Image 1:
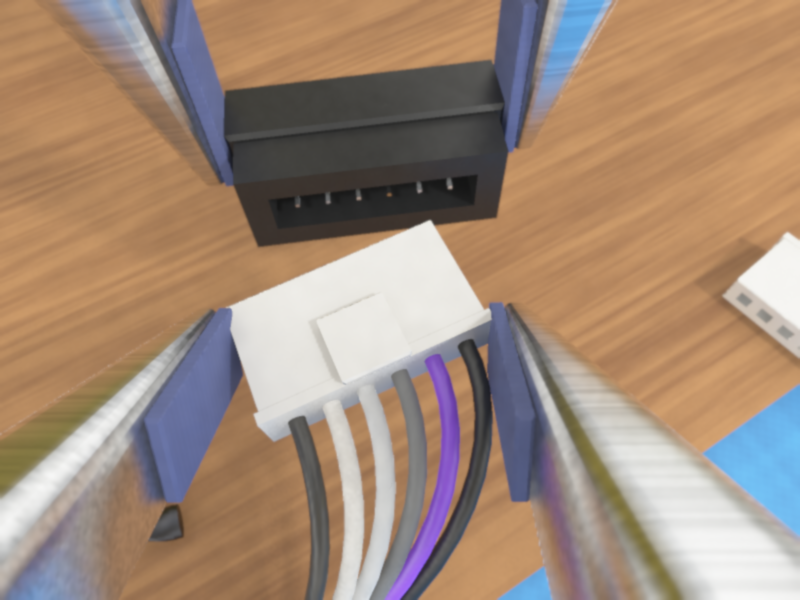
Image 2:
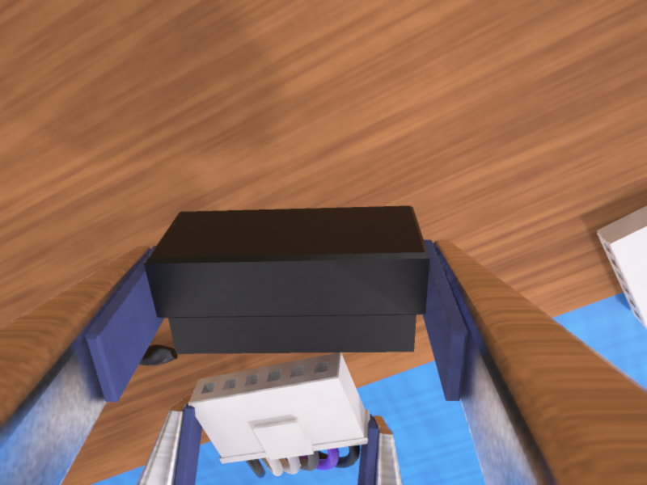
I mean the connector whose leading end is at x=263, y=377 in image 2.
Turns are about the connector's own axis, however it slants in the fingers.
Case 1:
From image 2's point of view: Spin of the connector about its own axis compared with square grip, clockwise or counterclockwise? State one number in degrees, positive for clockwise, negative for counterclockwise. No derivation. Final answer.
3
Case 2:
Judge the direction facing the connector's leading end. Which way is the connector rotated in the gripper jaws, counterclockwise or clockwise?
Clockwise
